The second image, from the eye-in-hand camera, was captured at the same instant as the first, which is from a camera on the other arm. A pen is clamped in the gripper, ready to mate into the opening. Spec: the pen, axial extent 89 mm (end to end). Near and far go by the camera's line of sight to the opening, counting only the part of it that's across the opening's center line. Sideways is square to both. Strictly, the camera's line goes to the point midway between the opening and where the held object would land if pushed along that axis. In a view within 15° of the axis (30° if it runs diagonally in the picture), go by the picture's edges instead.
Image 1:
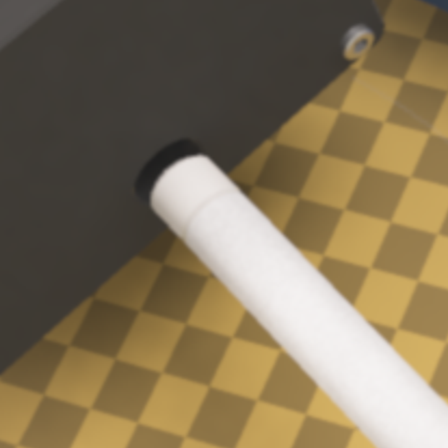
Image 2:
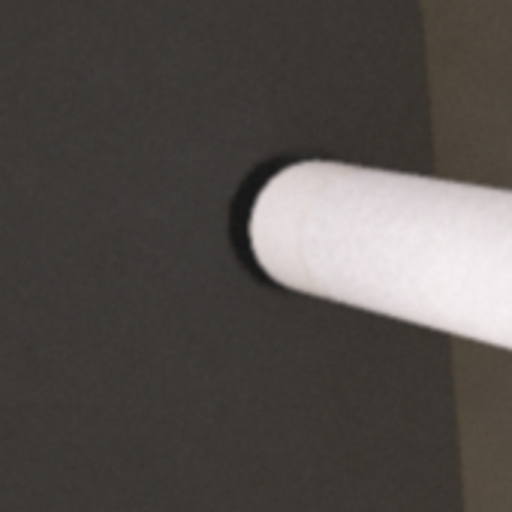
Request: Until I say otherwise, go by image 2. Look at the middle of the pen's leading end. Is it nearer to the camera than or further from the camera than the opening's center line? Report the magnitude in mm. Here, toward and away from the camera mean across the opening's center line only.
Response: 0 mm
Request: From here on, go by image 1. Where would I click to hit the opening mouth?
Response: (169,171)
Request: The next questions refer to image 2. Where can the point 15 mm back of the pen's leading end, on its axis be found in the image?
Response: (413,247)
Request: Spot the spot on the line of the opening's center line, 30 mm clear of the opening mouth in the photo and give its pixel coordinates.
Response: (510,259)
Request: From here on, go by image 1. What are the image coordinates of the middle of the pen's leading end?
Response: (177,179)
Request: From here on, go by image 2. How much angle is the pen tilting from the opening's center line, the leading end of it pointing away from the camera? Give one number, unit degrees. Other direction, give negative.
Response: -2
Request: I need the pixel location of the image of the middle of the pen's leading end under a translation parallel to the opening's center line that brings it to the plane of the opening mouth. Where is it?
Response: (299,223)
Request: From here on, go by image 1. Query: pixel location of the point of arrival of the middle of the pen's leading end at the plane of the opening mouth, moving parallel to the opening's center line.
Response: (168,171)
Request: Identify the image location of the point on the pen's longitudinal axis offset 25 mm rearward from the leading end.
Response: (290,298)
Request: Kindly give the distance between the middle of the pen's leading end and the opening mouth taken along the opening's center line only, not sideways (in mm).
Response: 2
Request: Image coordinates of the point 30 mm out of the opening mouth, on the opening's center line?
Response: (308,308)
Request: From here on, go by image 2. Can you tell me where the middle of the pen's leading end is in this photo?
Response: (311,225)
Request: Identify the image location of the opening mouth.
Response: (303,222)
